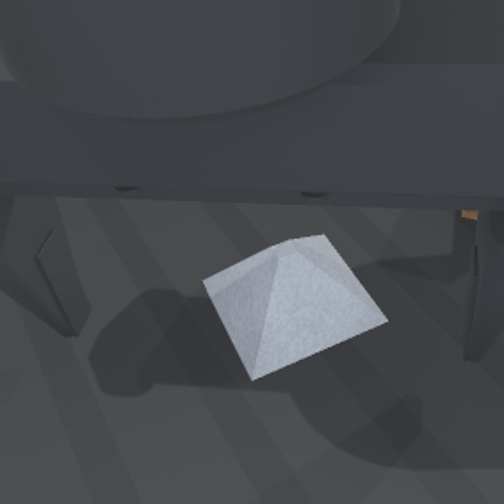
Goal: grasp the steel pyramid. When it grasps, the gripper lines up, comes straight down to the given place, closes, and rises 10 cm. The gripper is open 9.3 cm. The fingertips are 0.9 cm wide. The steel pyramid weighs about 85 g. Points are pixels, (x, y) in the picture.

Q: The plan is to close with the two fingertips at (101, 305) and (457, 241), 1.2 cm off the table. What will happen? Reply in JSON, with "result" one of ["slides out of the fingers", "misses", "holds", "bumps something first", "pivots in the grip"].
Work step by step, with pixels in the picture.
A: Way in: clear.
The fingers overlap it by 0.7 cm from their tips.
They meet a corner or a slope.
That's too steep for friction to hold.
Answer: {"result": "slides out of the fingers"}
